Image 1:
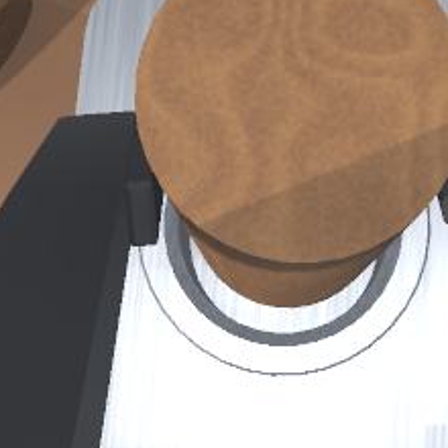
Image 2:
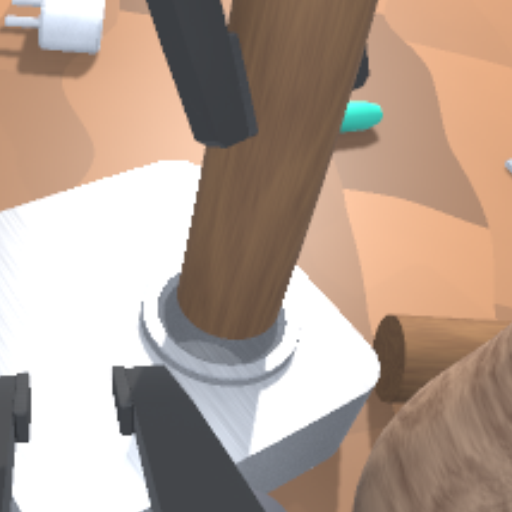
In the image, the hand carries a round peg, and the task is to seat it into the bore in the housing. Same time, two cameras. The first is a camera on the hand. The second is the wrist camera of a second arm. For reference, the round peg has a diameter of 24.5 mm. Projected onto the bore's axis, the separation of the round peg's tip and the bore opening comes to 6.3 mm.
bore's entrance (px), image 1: (283,222)
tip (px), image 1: (287,210)
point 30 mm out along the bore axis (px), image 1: (282,199)
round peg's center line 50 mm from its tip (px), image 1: (293,162)
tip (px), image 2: (228,298)
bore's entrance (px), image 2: (222,312)
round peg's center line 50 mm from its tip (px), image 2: (274,125)
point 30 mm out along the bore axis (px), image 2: (248,220)
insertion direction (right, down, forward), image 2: [-0.05, 0.69, 0.72]
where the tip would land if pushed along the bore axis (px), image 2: (223,315)
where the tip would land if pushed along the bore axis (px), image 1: (287,214)
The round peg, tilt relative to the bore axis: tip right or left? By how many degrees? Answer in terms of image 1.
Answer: left, 0.8 degrees
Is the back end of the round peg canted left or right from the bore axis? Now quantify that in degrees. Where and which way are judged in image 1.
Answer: right, 0.8 degrees
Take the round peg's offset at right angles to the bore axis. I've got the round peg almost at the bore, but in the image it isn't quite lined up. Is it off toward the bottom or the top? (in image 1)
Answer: top
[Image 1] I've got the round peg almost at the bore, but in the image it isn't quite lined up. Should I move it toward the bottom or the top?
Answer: bottom
